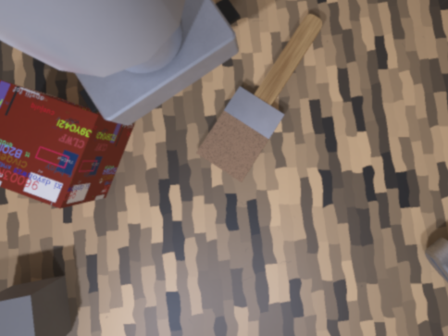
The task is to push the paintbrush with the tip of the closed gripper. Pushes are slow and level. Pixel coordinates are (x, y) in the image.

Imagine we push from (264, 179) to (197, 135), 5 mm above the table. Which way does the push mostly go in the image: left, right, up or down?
left

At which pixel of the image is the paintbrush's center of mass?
(259, 105)

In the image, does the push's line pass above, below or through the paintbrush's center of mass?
Below it

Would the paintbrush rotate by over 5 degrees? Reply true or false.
true
